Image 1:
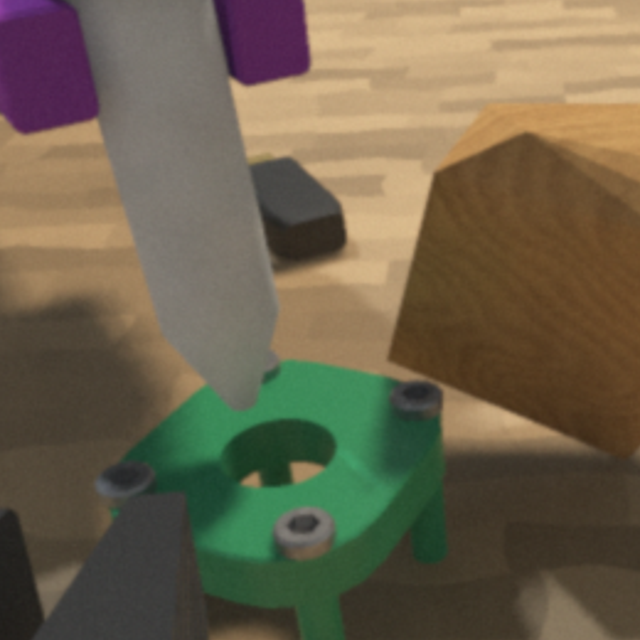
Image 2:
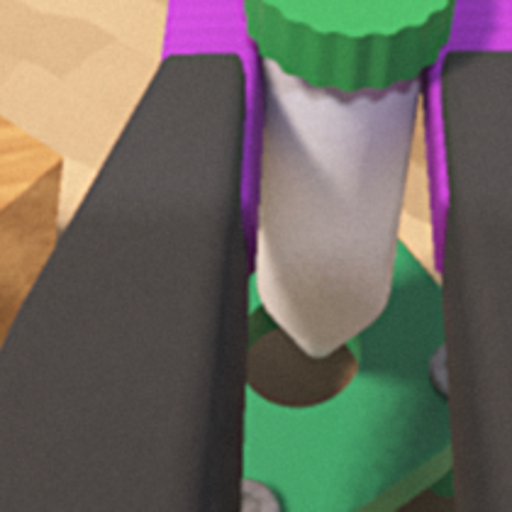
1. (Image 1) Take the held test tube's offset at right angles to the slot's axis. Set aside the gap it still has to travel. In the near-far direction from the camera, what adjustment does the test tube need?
Move it nearer the camera.

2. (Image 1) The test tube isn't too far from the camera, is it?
Yes, it is.

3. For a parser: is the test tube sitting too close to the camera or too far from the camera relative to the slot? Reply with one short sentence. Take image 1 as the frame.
It is too far from the camera.

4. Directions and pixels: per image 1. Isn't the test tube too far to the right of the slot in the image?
No

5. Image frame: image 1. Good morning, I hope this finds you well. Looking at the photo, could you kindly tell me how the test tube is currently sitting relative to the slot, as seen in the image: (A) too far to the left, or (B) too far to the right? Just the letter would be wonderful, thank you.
A

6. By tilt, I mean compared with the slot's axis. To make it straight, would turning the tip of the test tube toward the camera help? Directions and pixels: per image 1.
Yes

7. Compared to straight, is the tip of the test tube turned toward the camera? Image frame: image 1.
No

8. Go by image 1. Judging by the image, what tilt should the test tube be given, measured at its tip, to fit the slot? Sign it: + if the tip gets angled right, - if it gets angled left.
-3°
